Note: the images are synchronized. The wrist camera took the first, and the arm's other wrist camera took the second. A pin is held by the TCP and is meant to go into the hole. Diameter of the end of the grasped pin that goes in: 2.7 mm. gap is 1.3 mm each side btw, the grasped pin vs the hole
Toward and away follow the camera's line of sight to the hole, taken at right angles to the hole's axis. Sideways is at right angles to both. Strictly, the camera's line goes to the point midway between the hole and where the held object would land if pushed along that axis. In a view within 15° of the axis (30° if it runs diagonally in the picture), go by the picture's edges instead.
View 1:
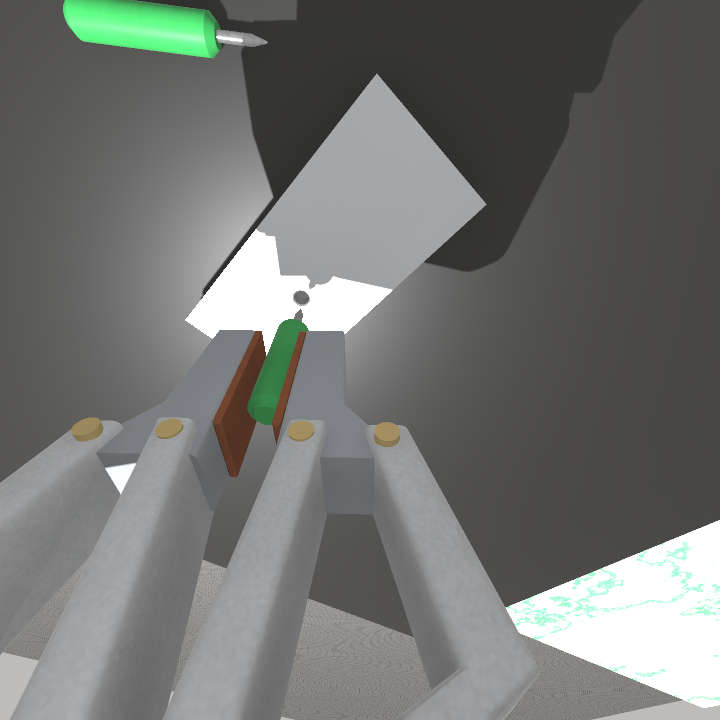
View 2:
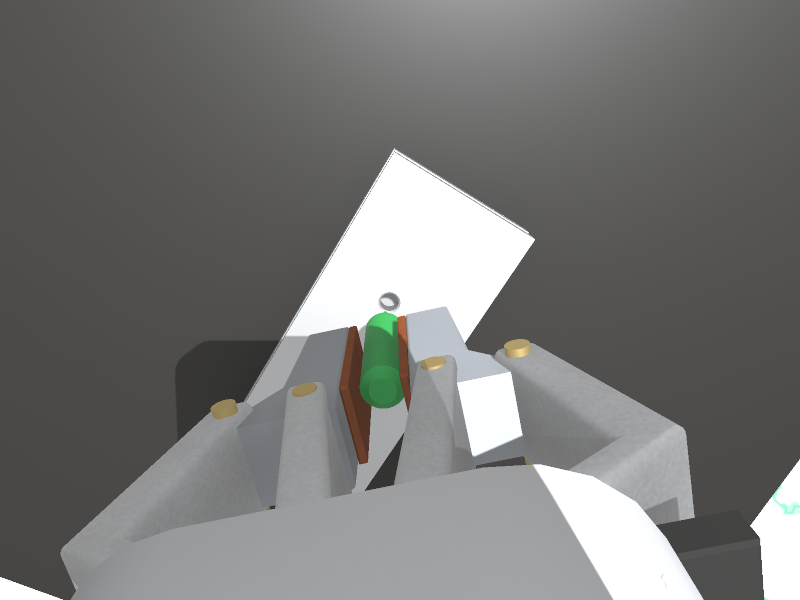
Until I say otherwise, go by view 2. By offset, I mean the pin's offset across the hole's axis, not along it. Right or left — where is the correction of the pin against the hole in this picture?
Right
